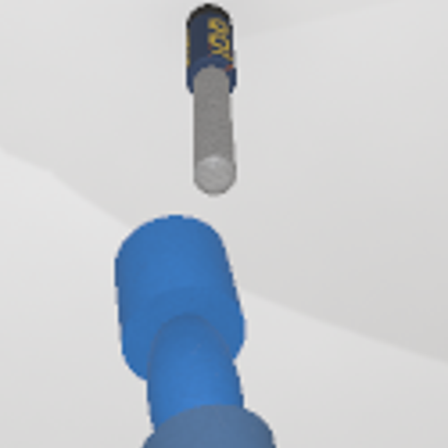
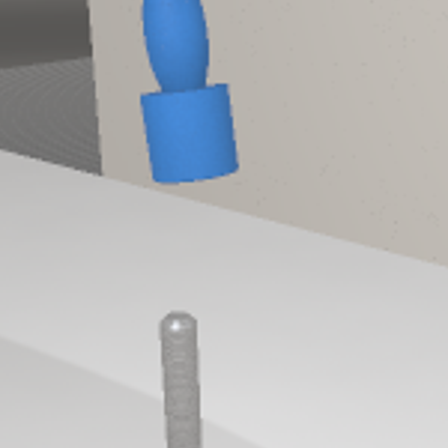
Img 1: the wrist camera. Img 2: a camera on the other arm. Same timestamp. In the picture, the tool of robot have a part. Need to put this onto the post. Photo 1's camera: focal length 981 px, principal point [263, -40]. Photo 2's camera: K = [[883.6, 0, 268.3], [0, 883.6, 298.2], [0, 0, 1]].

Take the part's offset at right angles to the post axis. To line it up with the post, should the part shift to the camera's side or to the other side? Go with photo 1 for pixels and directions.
the other side
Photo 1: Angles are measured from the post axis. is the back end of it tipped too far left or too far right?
right
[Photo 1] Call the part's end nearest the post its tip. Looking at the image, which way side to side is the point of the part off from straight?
Left
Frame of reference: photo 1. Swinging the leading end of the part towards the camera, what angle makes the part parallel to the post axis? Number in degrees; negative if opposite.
-4
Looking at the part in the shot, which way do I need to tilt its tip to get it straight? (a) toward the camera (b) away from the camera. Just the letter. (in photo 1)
b
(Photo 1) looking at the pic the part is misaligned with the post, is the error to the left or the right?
to the left
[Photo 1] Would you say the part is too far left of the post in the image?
Yes
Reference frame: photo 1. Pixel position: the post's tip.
[214, 179]
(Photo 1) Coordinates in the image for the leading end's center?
[170, 262]
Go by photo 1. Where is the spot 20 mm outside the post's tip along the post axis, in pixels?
[217, 243]
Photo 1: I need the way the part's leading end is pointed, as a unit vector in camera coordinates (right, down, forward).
[-0.20, -0.35, 0.92]
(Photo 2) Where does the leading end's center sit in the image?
[196, 175]
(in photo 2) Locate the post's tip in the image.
[177, 316]
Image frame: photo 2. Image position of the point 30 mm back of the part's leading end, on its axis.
[171, 6]
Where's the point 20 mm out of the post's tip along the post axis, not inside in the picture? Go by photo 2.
[173, 223]
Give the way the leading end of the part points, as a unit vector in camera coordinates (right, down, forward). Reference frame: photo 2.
[0.12, 0.95, 0.28]
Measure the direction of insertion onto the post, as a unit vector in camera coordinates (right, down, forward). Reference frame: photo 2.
[0.01, 0.92, 0.39]
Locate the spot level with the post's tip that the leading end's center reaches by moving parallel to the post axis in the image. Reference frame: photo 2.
[202, 328]
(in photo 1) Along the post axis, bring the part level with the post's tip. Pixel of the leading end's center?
[175, 157]
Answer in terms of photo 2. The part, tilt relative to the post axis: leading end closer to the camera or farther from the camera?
closer
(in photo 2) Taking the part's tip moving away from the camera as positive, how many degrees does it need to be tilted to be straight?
7°
